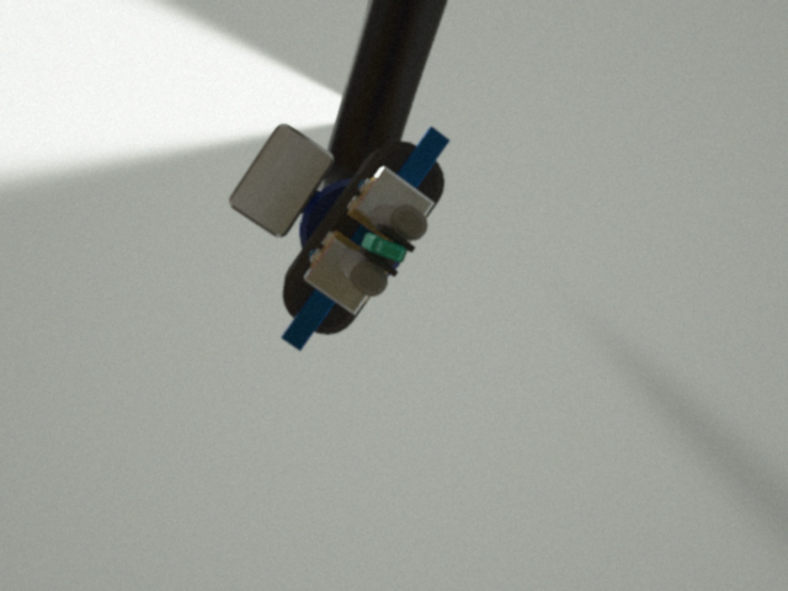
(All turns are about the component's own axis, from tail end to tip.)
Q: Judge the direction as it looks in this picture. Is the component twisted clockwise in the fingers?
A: No

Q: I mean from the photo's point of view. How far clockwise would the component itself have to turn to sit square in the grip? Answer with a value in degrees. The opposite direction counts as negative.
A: 14

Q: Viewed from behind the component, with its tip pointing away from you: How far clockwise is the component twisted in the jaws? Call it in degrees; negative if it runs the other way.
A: 14

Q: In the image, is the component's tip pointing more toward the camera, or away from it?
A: Toward

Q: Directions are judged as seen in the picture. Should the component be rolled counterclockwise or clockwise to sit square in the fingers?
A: Clockwise
